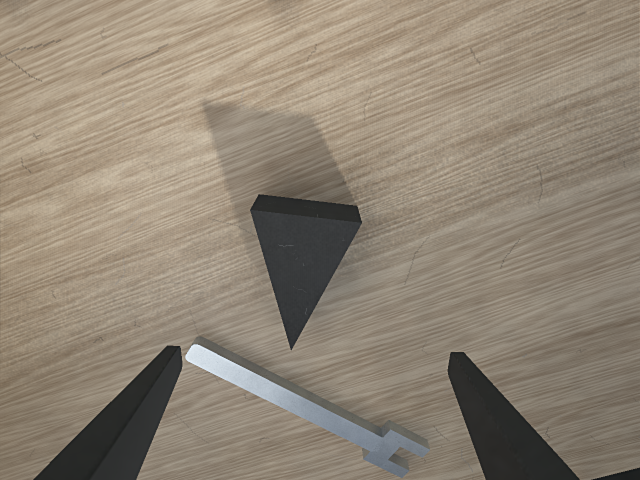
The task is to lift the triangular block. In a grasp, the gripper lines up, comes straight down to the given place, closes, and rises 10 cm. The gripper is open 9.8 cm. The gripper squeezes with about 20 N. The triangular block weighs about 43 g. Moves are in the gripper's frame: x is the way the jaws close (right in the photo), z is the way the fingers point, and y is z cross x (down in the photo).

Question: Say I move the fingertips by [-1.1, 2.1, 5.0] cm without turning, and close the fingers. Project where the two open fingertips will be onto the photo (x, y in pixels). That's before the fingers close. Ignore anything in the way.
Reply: [196, 326] and [392, 331]

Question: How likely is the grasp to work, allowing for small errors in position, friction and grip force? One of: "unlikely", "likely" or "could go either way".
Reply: could go either way

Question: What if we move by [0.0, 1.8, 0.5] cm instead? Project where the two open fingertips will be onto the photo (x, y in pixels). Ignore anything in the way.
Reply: [190, 384] and [438, 389]

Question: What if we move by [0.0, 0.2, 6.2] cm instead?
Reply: [221, 283] and [413, 287]

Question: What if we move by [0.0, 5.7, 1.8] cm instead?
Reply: [206, 435] and [420, 440]

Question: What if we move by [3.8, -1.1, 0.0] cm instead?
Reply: [284, 332] and [558, 338]
